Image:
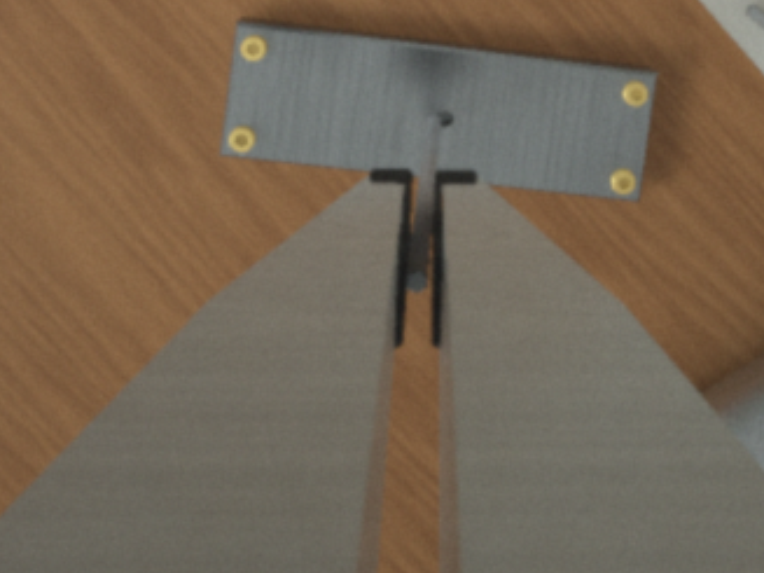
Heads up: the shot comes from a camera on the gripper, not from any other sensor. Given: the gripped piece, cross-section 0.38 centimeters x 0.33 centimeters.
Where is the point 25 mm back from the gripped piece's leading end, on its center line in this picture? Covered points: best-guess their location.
(429, 156)

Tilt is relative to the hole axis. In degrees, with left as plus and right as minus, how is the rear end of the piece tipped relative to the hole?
+2°

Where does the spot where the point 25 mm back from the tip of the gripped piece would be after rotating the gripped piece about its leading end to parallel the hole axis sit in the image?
(433, 158)

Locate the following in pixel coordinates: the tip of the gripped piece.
(433, 121)

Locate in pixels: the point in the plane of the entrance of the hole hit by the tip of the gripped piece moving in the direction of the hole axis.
(433, 118)

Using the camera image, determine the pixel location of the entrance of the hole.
(445, 118)

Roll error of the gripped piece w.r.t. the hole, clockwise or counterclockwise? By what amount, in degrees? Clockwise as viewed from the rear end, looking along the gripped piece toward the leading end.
Can't tell exactly from this view: somewhere between 24 degrees clockwise and 13 degrees counterclockwise. A closer look or another angle would help.

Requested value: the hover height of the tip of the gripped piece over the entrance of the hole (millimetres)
2.6
